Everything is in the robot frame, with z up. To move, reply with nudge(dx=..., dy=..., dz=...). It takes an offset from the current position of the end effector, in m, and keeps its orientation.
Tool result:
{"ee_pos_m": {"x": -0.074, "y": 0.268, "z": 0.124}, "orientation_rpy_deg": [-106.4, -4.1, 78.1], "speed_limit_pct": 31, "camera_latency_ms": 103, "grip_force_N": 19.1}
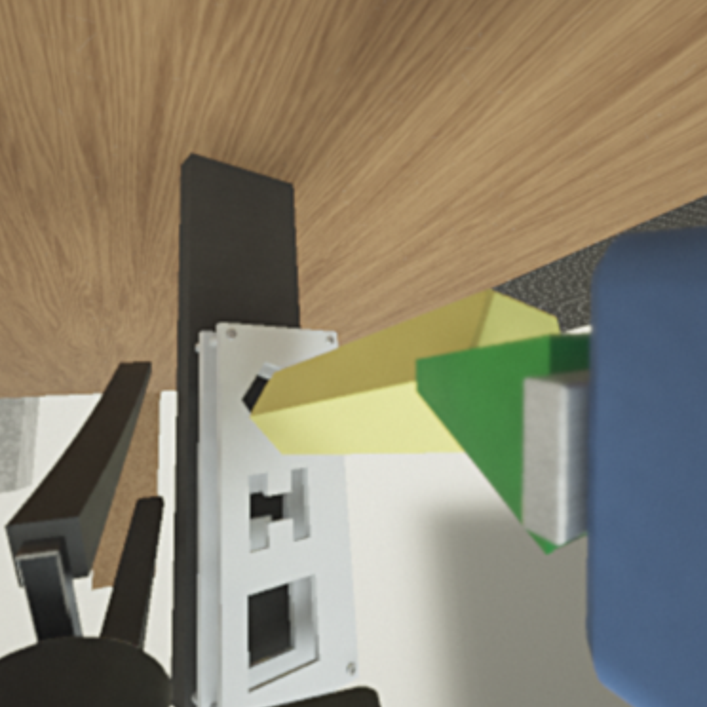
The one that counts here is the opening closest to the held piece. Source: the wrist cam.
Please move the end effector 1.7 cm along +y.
nudge(dx=0.000, dy=0.017, dz=0.000)
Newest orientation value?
[-106.4, -4.1, 78.1]
